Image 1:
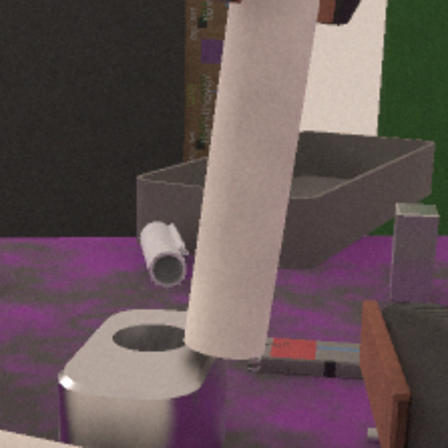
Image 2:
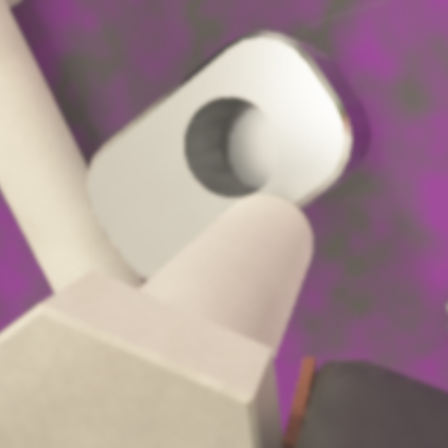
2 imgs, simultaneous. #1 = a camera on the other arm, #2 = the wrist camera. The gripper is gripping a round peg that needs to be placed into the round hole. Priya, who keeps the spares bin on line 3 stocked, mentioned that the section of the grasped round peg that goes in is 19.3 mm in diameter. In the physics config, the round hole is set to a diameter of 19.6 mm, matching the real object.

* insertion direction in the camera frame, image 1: [-0.02, 0.95, 0.30]

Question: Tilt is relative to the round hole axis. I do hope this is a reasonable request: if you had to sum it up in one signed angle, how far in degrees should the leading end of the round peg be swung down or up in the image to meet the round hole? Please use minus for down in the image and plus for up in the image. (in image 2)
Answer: -4°

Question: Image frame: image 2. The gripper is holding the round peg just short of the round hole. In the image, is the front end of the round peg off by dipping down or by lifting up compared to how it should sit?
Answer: up
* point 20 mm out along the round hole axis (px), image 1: [152, 259]
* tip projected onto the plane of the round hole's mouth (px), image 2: [266, 241]

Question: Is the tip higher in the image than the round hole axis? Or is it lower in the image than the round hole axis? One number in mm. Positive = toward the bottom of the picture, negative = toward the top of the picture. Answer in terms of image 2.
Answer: 19

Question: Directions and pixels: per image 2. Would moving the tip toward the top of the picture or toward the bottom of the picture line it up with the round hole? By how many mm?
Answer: up, 19 mm
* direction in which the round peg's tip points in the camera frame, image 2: [0.05, -0.33, 0.94]

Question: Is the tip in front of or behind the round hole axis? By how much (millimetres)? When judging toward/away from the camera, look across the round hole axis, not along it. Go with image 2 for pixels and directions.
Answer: 0 mm
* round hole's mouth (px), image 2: [230, 148]
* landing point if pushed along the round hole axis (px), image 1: [224, 351]
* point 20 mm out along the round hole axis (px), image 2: [196, 153]
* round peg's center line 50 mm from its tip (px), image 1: [255, 134]
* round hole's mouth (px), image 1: [152, 337]
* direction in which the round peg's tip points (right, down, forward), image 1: [-0.14, 0.96, 0.24]
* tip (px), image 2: [265, 242]
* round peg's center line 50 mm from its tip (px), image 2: [219, 310]
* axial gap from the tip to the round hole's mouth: 1 mm

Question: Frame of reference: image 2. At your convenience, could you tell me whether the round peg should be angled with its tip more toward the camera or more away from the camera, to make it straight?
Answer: Toward
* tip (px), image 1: [224, 345]
